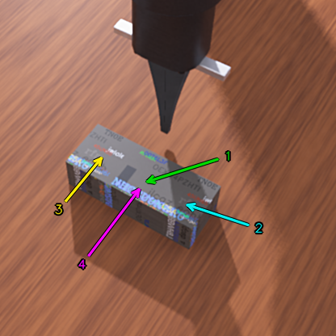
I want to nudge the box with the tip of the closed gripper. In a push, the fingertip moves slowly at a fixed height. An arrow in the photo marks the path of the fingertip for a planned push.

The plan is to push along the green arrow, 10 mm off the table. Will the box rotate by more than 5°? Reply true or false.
false
